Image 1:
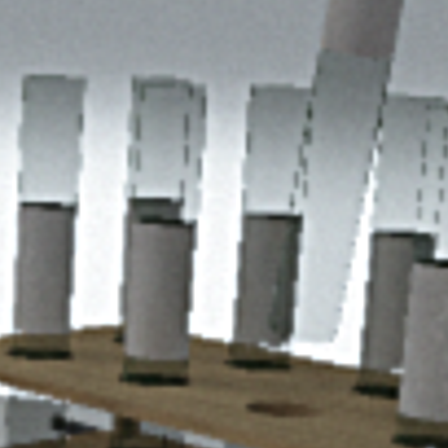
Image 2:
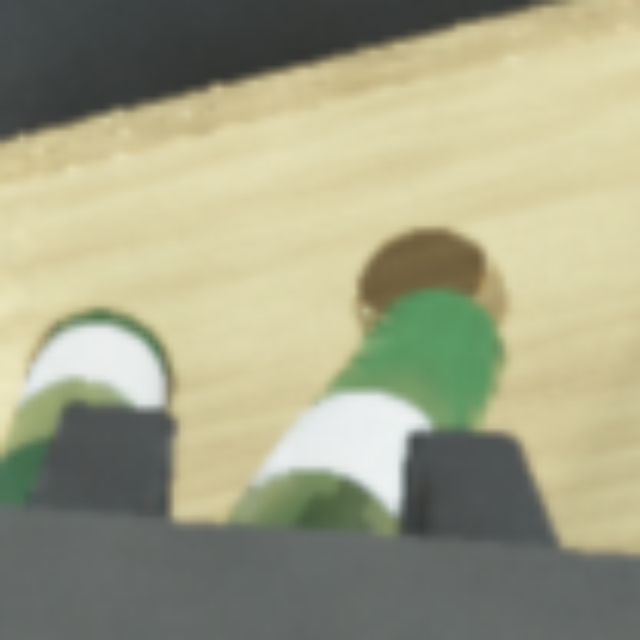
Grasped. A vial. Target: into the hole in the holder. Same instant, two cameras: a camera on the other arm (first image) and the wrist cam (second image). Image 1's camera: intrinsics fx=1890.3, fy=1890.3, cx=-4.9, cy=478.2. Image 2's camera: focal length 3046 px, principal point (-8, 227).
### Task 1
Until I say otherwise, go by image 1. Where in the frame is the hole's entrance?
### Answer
(284, 409)

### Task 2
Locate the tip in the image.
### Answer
(302, 334)

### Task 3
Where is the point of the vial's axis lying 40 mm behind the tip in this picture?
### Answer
(357, 45)

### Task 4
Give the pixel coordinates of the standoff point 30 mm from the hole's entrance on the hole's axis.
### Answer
(302, 194)

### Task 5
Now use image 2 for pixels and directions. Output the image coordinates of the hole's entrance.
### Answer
(430, 302)

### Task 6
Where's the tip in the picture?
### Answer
(437, 354)

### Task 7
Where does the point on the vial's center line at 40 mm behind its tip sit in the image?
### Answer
(362, 480)

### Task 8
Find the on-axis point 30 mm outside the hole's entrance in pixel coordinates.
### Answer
(454, 378)

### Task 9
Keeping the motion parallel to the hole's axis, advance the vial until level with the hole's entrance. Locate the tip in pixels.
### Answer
(430, 329)

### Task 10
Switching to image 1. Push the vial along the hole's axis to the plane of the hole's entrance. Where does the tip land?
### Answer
(295, 408)

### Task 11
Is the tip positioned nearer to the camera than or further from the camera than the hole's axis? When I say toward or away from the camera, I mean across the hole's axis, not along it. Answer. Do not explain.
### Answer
further

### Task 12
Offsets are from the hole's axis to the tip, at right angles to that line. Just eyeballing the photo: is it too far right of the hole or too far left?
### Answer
It's too far right.

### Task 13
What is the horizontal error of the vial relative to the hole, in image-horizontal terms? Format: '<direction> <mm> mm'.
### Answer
right 1.5 mm

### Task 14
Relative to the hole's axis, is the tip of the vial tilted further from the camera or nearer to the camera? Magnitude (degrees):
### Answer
further, 7°

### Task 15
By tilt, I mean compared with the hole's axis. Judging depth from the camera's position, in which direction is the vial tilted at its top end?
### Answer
Toward the camera's position

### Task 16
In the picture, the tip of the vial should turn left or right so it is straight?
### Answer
right

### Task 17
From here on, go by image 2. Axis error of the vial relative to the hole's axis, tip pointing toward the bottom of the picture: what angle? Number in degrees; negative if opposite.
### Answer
0
